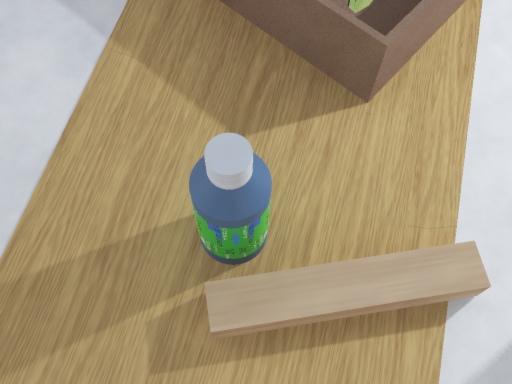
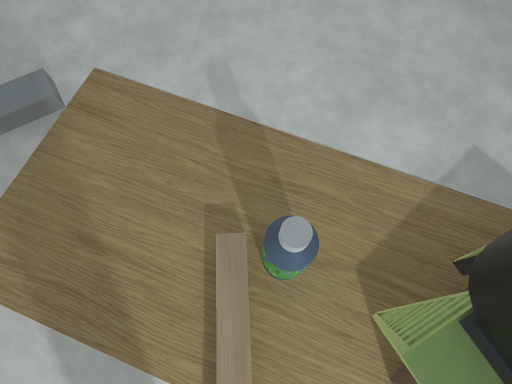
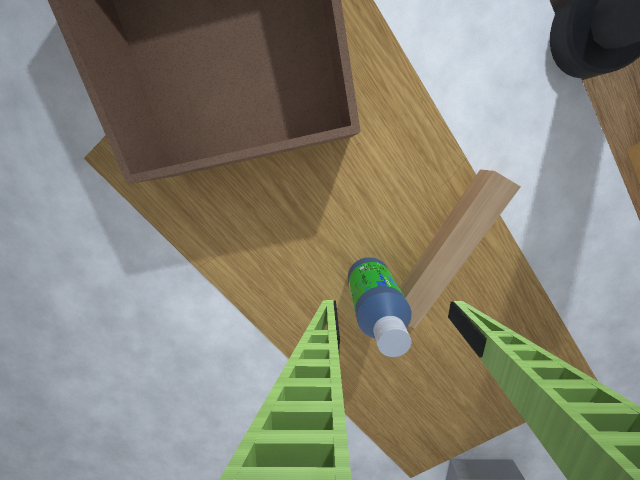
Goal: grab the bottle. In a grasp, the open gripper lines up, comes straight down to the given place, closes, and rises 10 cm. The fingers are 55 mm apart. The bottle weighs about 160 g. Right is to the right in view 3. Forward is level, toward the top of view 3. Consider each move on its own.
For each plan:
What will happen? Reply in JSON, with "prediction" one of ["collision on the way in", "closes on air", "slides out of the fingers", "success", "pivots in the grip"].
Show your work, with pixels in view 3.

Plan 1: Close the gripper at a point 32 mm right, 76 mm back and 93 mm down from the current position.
Open fingertips: [363, 323] and [423, 324]
Their height above the table: 104 mm
Way in: clear.
The fingers overlap it by 22 mm from their tips.
Width at the pads: 29 mm
Once gripped, the pads press on it about 20° from head-on.
Weight: about 160 g
Center of mass: [376, 297], 3 mm horizontally from the middle of where it's gripped
The pads can hold that.
Answer: {"prediction": "success"}

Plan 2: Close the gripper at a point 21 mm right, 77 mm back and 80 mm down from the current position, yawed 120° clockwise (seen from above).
Open fingertips: [367, 356] and [403, 310]
Their height above the table: 117 mm
Way in: clear.
The fingers overlap it by 9 mm from their tips.
Width at the pads: 27 mm
Once gripped, the pads press on it about 10° from head-on.
Weight: about 160 g
Center of mass: [376, 297], 6 mm horizontally from the middle of where it's gripped
The pads can hold that.
Answer: {"prediction": "success"}

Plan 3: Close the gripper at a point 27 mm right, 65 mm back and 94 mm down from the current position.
Open fingertips: [358, 313] and [419, 313]
Their height above the table: 103 mm
Way in: clear.
The fingers overlap it by 23 mm from their tips.
They meet a corner or a slope.
That's too steep for friction to hold.
Answer: {"prediction": "slides out of the fingers"}

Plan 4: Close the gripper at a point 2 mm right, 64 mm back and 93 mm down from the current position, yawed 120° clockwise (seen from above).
Open fingertips: [344, 335] and [378, 289]
Their height above the table: 104 mm
Way in: clear.
Between the pads: nothing. They close 11 mm to the side of it.
Answer: {"prediction": "closes on air"}

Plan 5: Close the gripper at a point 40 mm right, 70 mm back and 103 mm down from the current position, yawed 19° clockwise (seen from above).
Open fingertips: [372, 304] and [426, 320]
Their height above the table: 94 mm
Way in: a finger hits the bottle at [371, 308].
Answer: {"prediction": "collision on the way in"}
